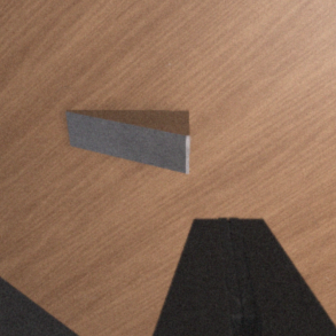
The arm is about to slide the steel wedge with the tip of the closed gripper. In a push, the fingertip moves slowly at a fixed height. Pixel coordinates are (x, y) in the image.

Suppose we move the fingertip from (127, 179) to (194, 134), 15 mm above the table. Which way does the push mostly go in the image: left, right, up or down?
right

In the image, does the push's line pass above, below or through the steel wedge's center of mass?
Below it

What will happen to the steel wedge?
It slides, and turns counterclockwise by about 20° (seen from above).
